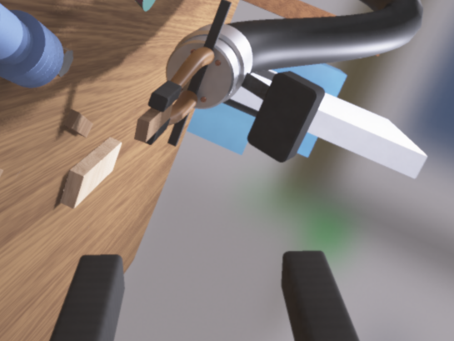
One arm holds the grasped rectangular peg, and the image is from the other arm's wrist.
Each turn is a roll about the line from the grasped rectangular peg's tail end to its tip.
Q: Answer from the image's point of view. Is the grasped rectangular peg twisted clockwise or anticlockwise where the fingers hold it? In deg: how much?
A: 8° anticlockwise
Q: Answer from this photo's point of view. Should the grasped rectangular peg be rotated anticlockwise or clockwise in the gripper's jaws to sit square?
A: Clockwise
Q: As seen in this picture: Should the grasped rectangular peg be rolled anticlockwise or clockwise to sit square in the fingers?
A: Clockwise
